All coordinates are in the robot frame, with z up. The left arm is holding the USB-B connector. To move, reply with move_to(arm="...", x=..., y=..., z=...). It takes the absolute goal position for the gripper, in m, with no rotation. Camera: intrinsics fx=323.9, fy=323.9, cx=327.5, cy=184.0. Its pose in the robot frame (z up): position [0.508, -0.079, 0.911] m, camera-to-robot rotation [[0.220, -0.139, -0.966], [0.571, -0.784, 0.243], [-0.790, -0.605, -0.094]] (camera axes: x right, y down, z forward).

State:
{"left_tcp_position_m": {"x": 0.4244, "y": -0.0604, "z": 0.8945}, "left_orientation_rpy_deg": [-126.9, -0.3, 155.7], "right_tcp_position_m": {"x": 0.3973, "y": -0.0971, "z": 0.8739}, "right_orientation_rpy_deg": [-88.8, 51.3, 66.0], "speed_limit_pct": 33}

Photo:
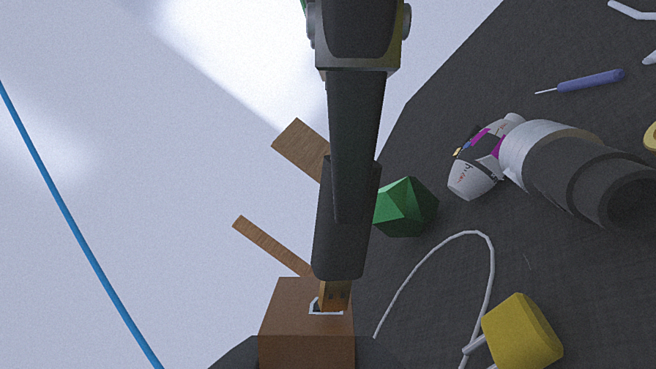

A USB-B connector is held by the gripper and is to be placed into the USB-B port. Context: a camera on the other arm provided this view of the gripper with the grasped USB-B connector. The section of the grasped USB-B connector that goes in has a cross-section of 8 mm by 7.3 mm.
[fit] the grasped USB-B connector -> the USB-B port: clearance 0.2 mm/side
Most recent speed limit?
33%
